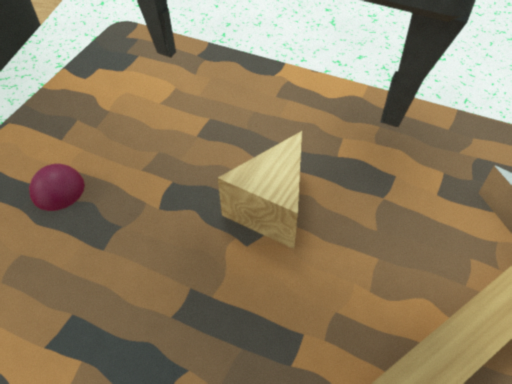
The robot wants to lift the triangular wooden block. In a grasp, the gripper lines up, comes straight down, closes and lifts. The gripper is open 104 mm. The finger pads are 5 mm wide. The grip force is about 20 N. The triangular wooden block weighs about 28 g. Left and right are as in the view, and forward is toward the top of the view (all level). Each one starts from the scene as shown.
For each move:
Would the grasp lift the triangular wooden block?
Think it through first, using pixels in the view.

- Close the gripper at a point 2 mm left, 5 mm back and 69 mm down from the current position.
Open fingertips: (186, 157) and (354, 219)
Their height above the table: 27 mm
Way in: clear.
The fingers overlap it by 9 mm from their tips.
Width at the pads: 38 mm
Once gripped, the pads press on it about 25° from head-on.
Weight: about 28 g
Center of mass: (272, 192), 5 mm horizontally from the middle of where it's gripped
The pads can hold that.
Answer: Yes.

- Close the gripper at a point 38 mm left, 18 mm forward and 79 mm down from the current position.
Open fingertips: (134, 142) and (284, 198)
Their height above the table: 17 mm
Way in: a finger hits the triangular wooden block at (289, 176).
Answer: No.

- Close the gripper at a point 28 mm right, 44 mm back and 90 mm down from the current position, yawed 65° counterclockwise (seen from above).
Open fingertips: (246, 324) and (386, 217)
Their height above the table: 6 mm
Way in: clear.
Between the pads: nothing. They close 18 mm to the side of it.
Answer: No.
